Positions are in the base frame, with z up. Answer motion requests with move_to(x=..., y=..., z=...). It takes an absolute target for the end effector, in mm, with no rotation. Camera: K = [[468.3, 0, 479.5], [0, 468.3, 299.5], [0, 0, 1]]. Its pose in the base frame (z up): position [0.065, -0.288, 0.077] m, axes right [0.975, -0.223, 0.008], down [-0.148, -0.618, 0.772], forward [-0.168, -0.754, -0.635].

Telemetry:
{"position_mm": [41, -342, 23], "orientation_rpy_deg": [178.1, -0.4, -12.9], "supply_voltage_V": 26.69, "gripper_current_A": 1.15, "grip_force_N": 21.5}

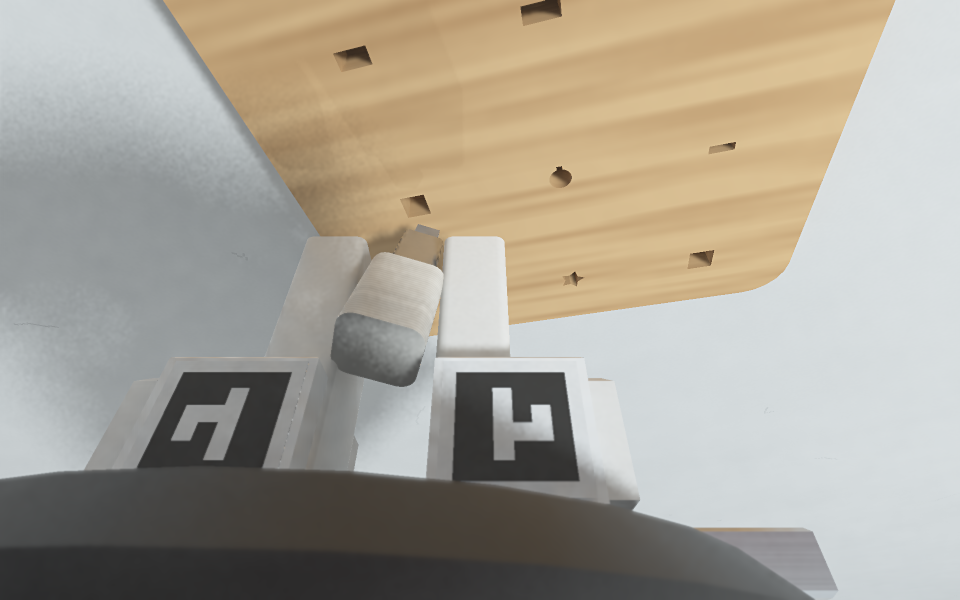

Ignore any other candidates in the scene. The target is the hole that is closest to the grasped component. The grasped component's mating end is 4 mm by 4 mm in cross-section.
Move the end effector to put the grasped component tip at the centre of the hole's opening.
move_to(x=39, y=-340, z=16)
